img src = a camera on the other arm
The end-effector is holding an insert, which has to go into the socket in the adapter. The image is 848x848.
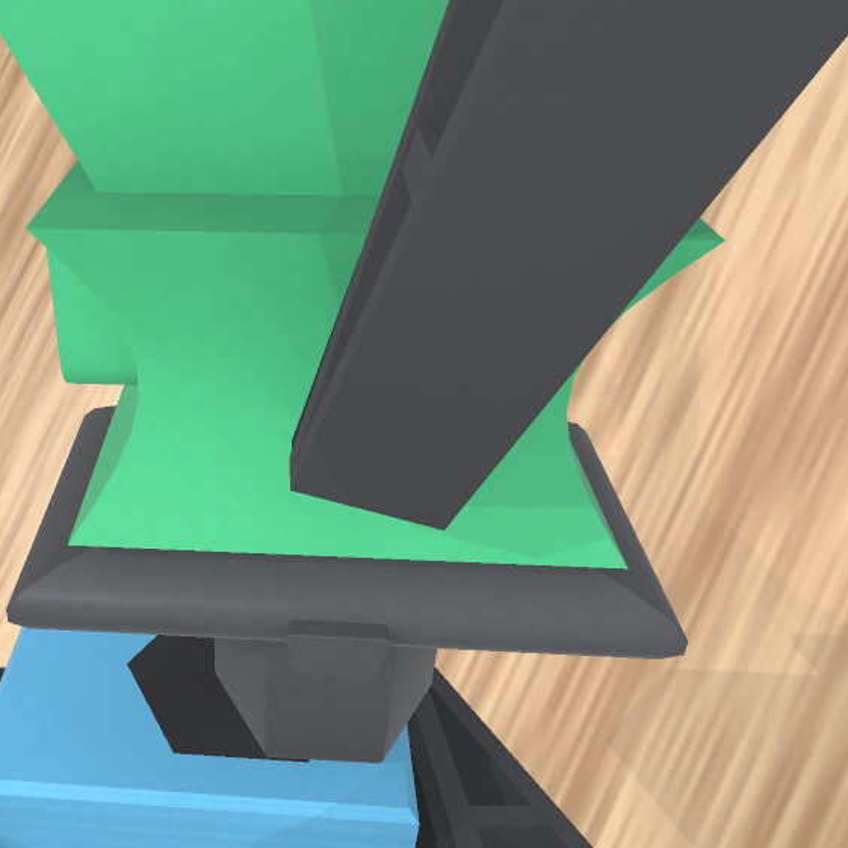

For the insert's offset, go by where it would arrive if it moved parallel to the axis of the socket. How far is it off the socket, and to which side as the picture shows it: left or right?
8.1 mm to the right
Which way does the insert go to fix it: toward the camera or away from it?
Away from the camera, 1.7 mm.
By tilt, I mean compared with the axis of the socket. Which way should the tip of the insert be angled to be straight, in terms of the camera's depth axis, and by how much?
Toward the camera, 2°
